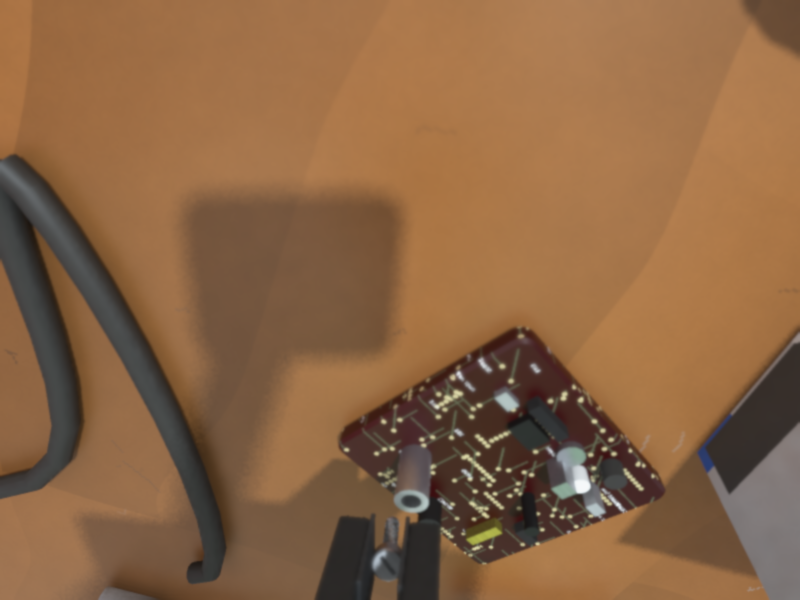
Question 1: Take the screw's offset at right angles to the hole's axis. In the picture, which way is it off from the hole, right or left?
left
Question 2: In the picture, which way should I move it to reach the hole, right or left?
right
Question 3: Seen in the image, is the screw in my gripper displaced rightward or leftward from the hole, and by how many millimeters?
Leftward, 3 mm
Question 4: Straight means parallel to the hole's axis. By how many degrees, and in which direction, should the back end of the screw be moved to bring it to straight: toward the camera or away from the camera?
35°, away from the camera
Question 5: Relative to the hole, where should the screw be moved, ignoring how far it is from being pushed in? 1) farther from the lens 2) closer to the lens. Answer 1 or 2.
2
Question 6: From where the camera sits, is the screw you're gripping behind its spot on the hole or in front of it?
Behind
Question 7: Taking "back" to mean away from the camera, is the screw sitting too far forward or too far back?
too far back
